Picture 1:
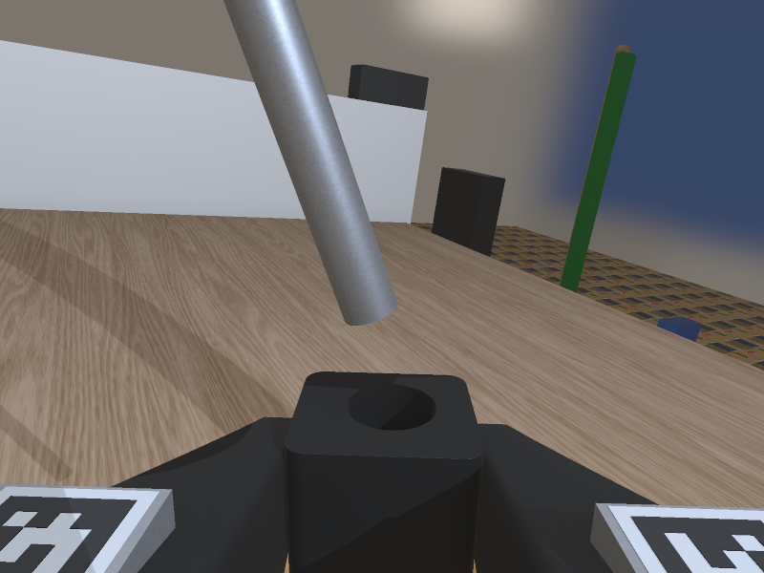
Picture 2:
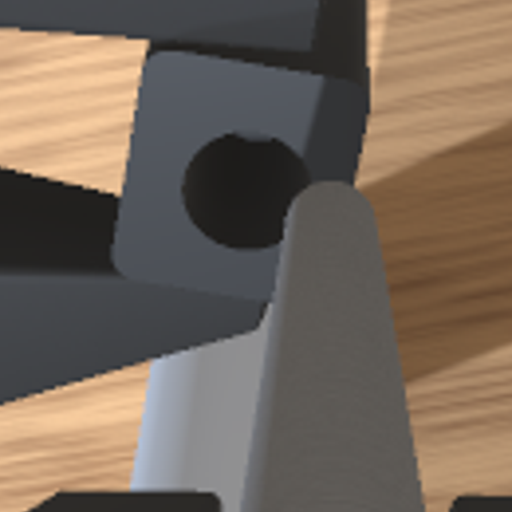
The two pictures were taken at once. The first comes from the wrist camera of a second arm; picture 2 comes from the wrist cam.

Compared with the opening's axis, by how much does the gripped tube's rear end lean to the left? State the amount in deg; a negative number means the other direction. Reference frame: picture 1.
19
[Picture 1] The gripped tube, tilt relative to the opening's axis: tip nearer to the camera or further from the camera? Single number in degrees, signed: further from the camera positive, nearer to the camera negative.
3
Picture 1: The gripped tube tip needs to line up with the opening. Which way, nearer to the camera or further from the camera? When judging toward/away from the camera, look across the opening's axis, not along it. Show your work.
Picture 1: tip at (371, 311), opening at (391, 405)
Picture 2: tip at (331, 226), opening at (247, 191)
Let g be the gap along the axis, d the offset away from picture 1's camera, and s the offset to the right in picture 1
s ≈ -3.8 mm
In picture 1 it looks 15.6 mm out along the axis: 0.87 g + 0.49 d + 0.01 s = 15.6
In picture 2 it looks 9.2 mm across the axis (right is positive): 1.0 d - 0.06 s = 9.2
Solving: g = 12.9 mm, d = 9.0 mm
Final answer: nearer
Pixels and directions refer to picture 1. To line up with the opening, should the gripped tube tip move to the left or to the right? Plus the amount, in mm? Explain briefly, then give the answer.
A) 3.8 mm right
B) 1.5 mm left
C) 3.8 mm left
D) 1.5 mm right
Tip at (371, 311), opening at (391, 405)
Gap along the axis ≈ 12.9 mm
Pushed straight in, it lands at (370, 379)
Its miss has a component of 22.1 px to the left
Scale that way ≈ 5.82 px/mm
Offset = 22.1 / 5.82 = 3.8 mm
Final answer: A
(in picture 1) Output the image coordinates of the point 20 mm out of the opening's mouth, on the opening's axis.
(395, 288)
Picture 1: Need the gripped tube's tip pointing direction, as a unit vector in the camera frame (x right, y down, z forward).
[0.31, 0.90, 0.32]
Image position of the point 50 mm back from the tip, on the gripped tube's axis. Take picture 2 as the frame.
(331, 304)
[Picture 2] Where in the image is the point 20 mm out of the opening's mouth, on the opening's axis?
(238, 276)
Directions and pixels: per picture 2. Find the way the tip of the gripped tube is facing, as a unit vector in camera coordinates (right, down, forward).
[0.01, 0.01, 1.00]
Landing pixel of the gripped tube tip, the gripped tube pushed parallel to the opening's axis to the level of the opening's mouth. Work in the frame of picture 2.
(331, 173)
